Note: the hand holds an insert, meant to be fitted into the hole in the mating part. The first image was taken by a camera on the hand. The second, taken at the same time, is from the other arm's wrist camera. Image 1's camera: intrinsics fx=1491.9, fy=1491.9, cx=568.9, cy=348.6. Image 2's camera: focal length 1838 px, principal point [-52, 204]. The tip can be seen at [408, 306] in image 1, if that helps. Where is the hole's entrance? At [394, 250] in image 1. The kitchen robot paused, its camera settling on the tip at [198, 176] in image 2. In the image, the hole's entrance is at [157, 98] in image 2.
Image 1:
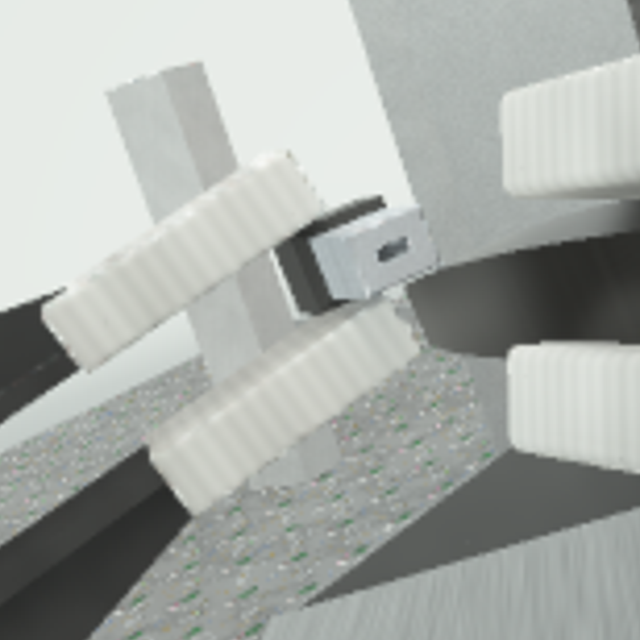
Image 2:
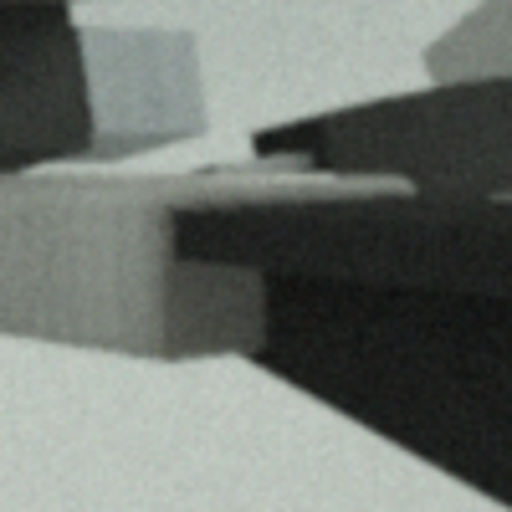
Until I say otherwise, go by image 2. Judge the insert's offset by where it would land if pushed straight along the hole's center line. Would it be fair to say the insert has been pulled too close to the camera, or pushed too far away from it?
pulled
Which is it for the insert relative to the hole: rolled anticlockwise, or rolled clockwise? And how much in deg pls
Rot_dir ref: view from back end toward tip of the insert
Unclear from this view: probably between 18° clockwise and 13° anticlockwise. I'd look again from closer, or from another side.
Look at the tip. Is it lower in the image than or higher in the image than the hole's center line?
lower
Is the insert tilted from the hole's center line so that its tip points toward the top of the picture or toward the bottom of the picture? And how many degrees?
down, 4°
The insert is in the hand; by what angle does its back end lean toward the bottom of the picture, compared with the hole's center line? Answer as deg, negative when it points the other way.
-4
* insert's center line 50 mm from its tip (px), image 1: [623, 273]
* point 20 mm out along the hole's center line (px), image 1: [468, 244]
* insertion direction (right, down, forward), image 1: [-0.48, -0.03, 0.88]
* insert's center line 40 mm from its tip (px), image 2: [505, 142]
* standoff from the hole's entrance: 1.5 mm
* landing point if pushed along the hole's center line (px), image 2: [184, 177]
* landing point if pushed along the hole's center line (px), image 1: [403, 306]
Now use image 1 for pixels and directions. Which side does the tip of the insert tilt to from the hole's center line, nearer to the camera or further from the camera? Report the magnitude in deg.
further, 1°
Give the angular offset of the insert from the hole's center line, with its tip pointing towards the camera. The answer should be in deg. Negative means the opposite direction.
-1
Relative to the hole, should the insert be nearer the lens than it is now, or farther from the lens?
Nearer
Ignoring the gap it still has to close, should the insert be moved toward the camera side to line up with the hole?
Yes
